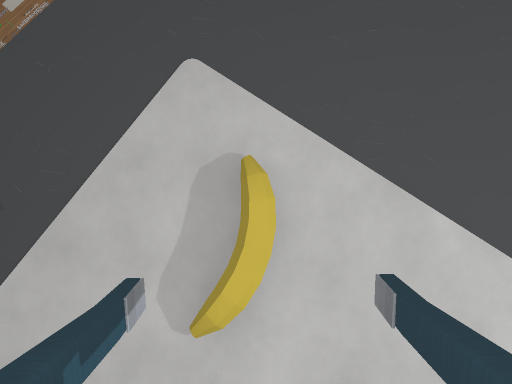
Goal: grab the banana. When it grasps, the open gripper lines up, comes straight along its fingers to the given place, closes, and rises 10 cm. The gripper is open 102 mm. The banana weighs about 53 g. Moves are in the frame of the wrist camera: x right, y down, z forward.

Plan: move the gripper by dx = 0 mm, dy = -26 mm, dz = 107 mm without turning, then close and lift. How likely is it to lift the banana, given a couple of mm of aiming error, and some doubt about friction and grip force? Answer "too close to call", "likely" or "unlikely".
too close to call

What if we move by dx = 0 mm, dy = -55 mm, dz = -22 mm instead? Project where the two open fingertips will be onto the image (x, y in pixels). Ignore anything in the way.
(125, 165) and (395, 160)
